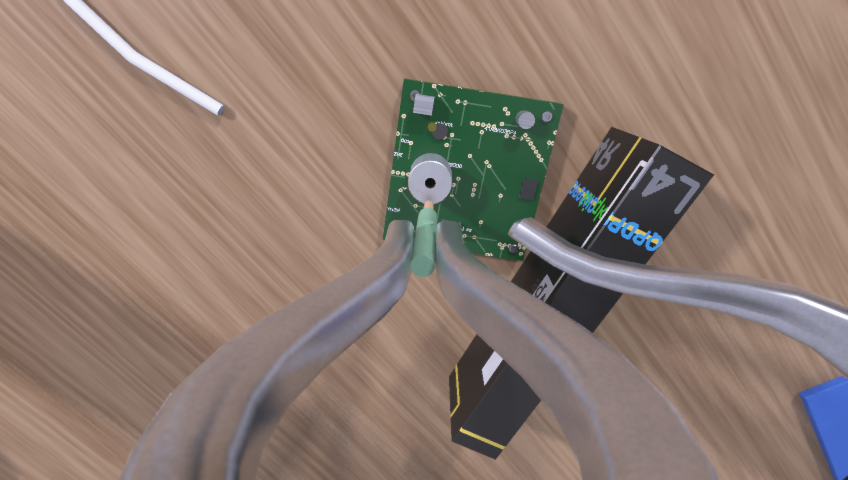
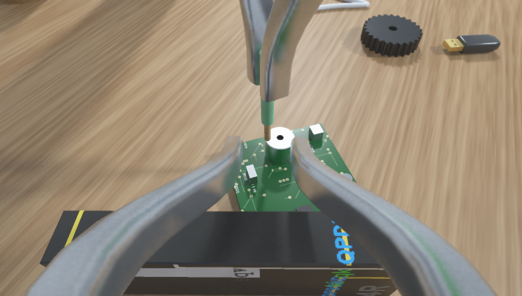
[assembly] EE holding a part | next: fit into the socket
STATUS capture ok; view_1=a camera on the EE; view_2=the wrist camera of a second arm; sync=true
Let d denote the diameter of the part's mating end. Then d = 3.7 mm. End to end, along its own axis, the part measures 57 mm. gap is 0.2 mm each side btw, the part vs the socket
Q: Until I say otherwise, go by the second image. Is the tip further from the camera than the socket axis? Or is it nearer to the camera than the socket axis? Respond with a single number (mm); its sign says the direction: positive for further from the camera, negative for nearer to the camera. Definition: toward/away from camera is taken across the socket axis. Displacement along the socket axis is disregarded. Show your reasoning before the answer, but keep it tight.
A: The second image: tip at (267, 139), socket at (280, 137)
The first image: tip at (428, 204), socket at (430, 183)
Let g be the gap along the axis, d the offset away from the second image's camera, and s the offset to the right in the second image
s ≈ -7.2 mm
In the second image it looks -1.3 mm out along the axis: 0.66 g + 0.75 d + 0.02 s = -1.3
In the first image it looks -0.2 mm across the axis (right is positive): -0.89 d + 0.45 s = -0.2
Solving: g = 2.1 mm, d = -3.4 mm
Answer: -3.4
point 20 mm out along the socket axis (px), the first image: (429, 197)
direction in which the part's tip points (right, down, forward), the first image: [0.06, -0.36, 0.93]
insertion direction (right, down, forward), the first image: [0.04, -0.36, 0.93]
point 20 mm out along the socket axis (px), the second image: (281, 112)
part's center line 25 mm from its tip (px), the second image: (267, 106)
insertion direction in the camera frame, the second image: [0.01, 0.63, 0.78]
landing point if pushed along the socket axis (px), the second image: (267, 141)
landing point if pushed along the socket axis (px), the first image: (428, 202)
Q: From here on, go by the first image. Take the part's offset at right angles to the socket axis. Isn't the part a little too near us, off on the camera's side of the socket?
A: No
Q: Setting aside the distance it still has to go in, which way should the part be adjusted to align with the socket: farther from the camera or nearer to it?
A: Nearer
